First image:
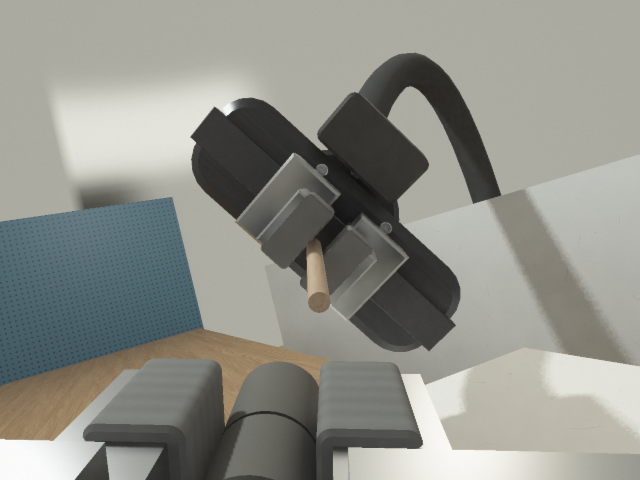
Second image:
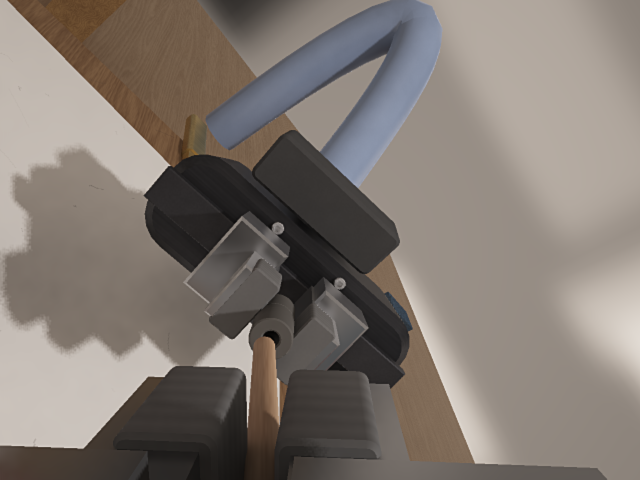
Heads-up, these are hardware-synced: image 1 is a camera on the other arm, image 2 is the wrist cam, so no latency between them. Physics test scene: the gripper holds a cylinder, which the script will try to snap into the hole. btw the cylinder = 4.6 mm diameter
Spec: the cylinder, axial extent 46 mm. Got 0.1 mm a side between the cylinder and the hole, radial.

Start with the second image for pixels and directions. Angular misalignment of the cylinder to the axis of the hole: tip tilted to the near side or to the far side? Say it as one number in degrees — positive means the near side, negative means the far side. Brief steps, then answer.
If it were straight, the cylinder would be seen about 24° from end-on
It's seen about 23° from end-on
Its rear end leans 24 - 23 = 1° to the near side, so its tip points to the far side
Final answer: -1

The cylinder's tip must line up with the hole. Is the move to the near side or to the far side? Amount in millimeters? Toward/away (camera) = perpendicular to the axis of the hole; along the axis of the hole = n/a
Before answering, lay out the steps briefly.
The second image: tip at [264, 346], hole at [270, 339]
The first image: tip at [319, 302], hole at [280, 397]
Let g be the gap along the axis, d the offset away from the second image's camera, and s the offset to the right in the second image
s ≈ -1.1 mm
In the second image it looks 1.7 mm out along the axis: 0.39 g + 0.92 d + 0.01 s = 1.7
In the first image it looks 19.7 mm out along the axis: 0.53 g - 0.81 d + 0.26 s = 19.7
Solving: g = 24.6 mm, d = -8.6 mm
Final answer: far side, 8.6 mm

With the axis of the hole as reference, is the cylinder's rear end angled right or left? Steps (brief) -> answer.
Tip at [264, 346]
30 mm back along its center line: [263, 430]
If it were straight, that would be at [243, 432]
The difference has a component of 18.6 px right
At about 6.96 px/mm, that's 18.6 / 6.96 = 2.7 mm
Its rear end leans asin(2.7 / 30) = 5° that way, so its tip points left
Final answer: right

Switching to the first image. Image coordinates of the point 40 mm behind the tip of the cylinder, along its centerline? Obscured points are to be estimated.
[314, 250]

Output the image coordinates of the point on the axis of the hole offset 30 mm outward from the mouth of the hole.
[296, 323]

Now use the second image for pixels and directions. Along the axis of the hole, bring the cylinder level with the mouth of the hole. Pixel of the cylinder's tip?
[272, 309]

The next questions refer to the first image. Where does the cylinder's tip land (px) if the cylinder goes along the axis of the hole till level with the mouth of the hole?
[314, 356]

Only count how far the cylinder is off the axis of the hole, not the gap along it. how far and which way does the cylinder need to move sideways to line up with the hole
4.1 mm left
